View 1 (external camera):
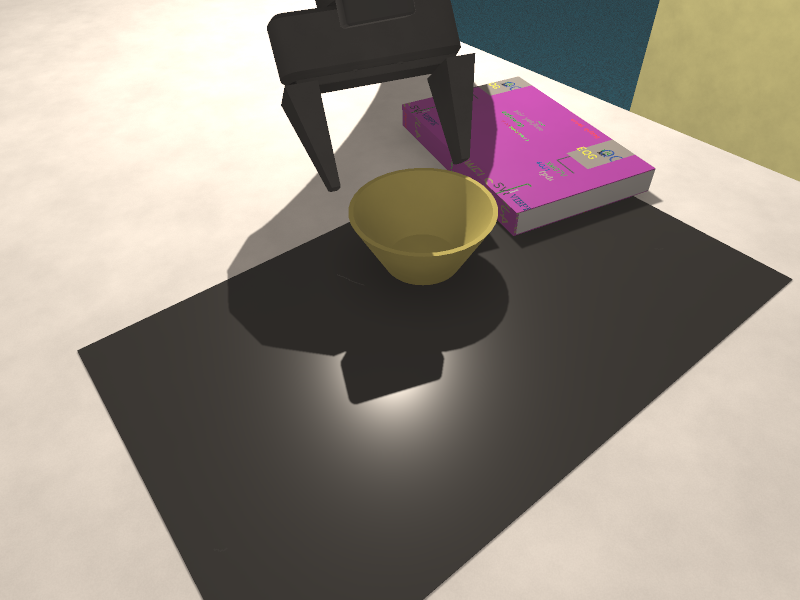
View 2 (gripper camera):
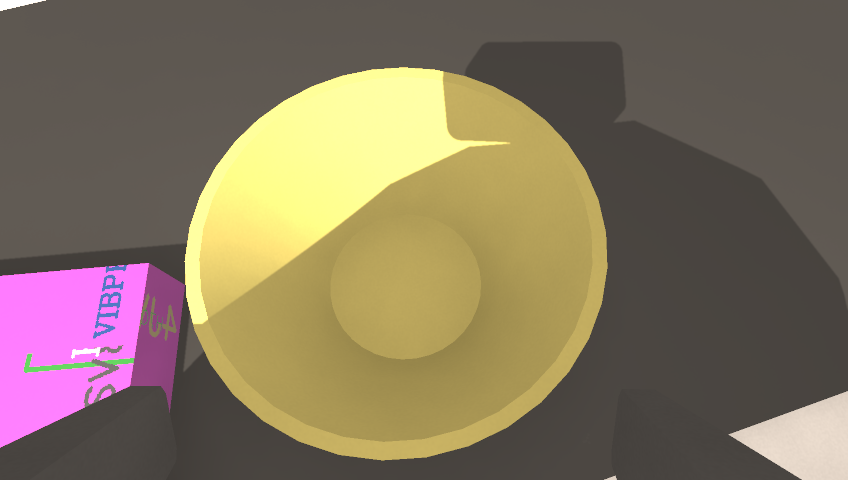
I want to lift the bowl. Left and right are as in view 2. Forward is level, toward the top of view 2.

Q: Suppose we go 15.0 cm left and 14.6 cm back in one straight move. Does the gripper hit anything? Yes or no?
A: No
